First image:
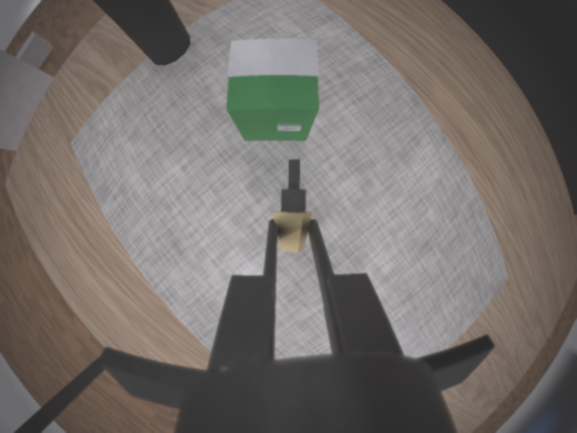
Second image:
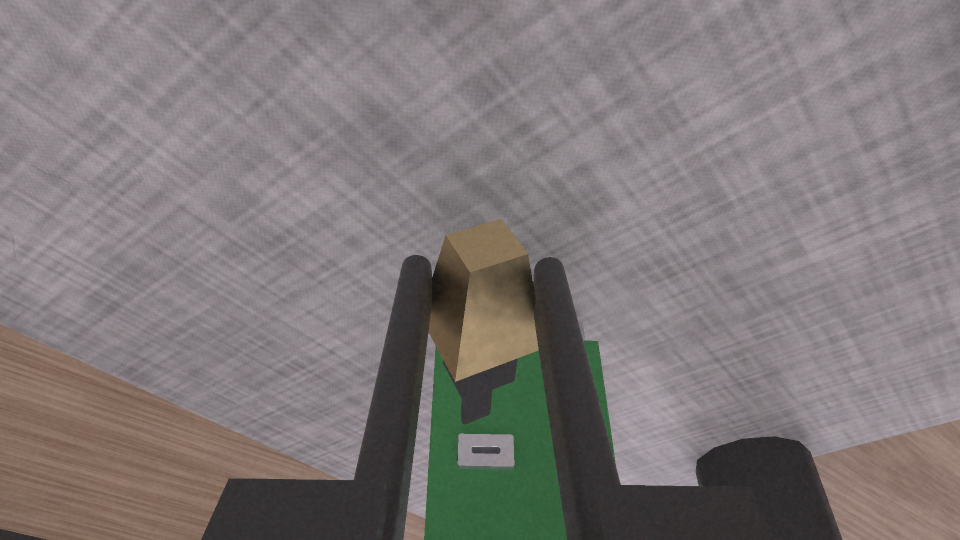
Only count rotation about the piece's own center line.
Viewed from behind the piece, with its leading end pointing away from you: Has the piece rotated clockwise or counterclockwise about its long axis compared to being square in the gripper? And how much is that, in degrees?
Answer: Counterclockwise, 26 deg
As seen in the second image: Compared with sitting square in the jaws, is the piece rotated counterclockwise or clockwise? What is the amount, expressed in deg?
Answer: Counterclockwise, 26 deg
